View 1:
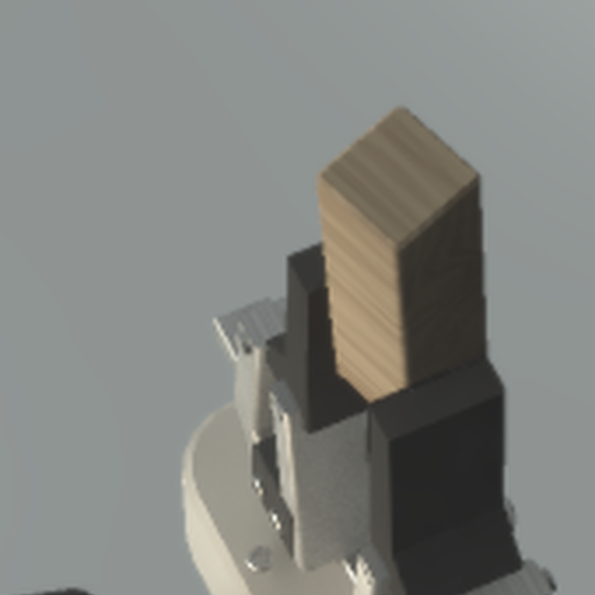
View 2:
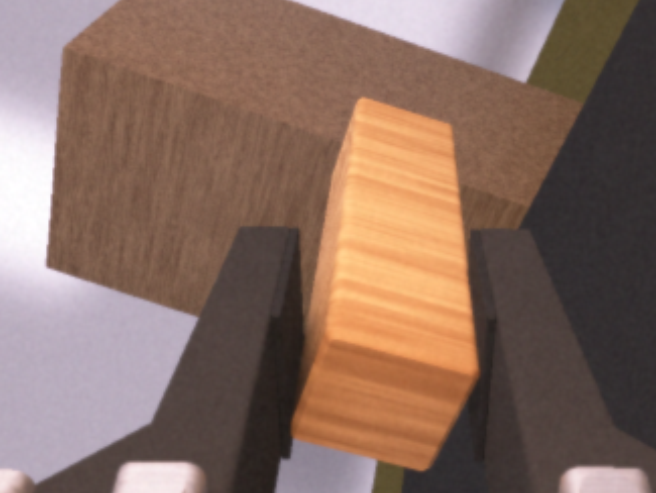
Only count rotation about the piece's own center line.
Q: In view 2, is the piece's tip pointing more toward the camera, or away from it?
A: Away
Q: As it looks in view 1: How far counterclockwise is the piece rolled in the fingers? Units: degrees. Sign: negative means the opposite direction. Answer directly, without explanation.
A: 18
